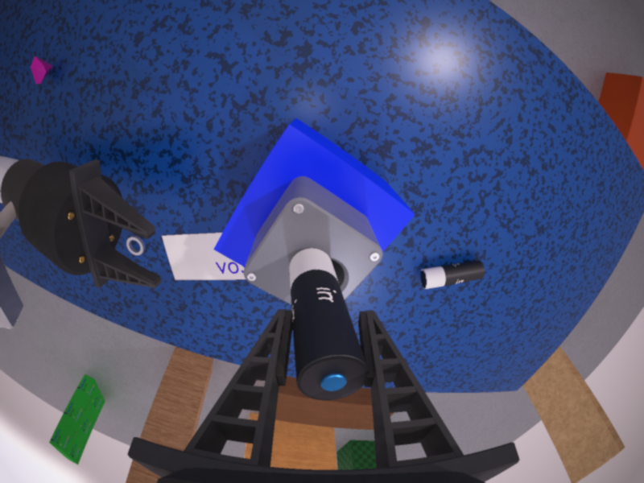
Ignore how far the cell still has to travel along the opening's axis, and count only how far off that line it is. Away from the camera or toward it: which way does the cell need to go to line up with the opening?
away
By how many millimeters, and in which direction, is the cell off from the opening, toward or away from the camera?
9.7 mm toward the camera
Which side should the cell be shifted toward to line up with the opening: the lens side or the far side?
the far side
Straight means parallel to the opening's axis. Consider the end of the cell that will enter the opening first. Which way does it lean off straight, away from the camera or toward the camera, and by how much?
Away from the camera, 5°
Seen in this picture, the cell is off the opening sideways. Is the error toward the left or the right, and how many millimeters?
Toward the left, 5.7 mm
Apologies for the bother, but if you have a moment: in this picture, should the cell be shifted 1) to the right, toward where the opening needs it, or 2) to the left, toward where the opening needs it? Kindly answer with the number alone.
1
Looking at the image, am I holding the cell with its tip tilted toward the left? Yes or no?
Yes
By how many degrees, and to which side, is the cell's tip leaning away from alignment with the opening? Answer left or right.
5 degrees, left
